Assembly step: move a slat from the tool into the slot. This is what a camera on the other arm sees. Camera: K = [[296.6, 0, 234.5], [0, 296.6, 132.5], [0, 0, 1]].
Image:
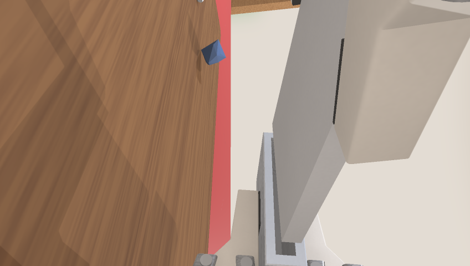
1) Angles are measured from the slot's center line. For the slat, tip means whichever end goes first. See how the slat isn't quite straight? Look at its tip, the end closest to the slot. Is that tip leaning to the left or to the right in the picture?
Left
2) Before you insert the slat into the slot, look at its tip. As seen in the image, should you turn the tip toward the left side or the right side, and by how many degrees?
The right side, 3 degrees
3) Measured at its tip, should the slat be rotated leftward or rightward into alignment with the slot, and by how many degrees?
Rightward, 3°
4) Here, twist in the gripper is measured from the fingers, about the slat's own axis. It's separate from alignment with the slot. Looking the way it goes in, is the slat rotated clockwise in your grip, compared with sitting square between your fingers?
Yes
